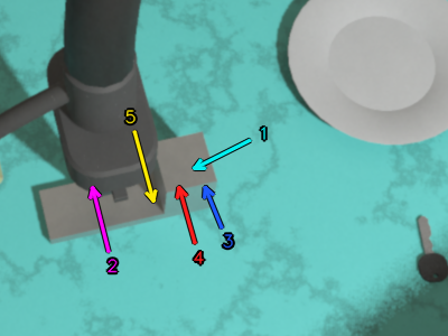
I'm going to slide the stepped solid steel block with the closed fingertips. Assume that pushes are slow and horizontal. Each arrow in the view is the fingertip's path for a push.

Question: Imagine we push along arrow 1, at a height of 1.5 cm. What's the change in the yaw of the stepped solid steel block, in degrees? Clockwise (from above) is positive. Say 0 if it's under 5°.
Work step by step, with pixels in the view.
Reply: The push goes from (249, 140) to (194, 168).
In the view, it goes mostly left.
The center of mass is at (157, 184).
The push's line passes through the center of mass.
Pushing left, through the center of mass, slides it with almost no turn.
Answer: 0
